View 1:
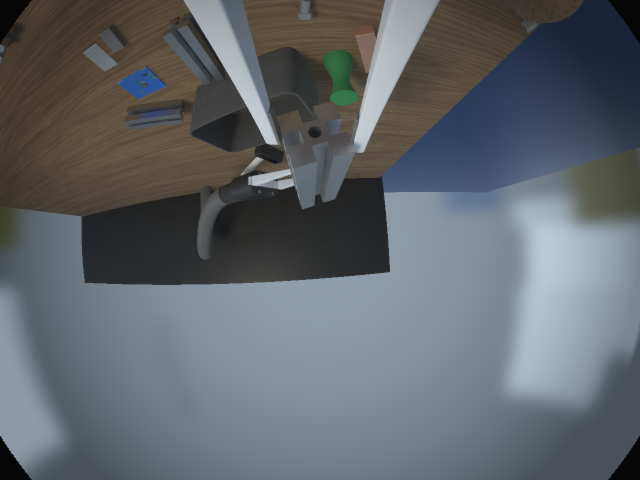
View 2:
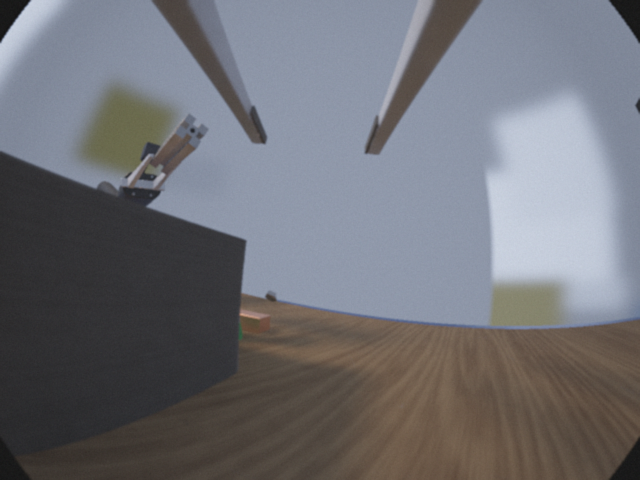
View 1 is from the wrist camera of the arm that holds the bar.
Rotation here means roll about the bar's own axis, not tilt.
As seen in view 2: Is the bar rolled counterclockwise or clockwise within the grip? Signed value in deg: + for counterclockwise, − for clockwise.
-25
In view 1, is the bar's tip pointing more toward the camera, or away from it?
Away
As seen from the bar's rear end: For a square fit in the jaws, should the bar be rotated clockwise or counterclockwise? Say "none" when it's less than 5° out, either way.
Clockwise
